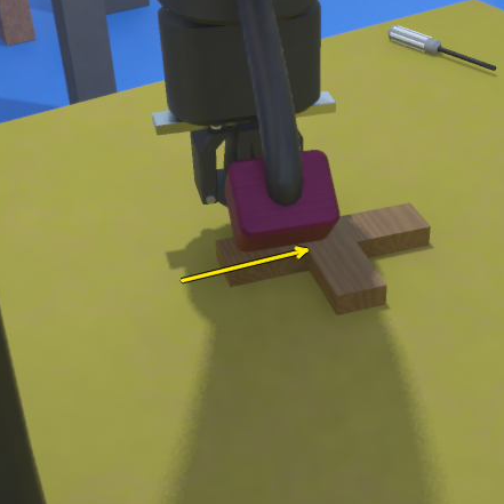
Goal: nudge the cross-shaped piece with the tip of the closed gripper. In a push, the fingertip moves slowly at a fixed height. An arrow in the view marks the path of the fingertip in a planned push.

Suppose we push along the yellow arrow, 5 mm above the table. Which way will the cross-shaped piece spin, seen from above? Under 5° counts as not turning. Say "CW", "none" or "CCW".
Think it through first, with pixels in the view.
The push goes from (182, 280) to (306, 250).
In the view, it goes mostly right.
The center of mass is at (323, 243).
The push's line passes through the center of mass.
Pushing right, through the center of mass, slides it with almost no turn.
Answer: none
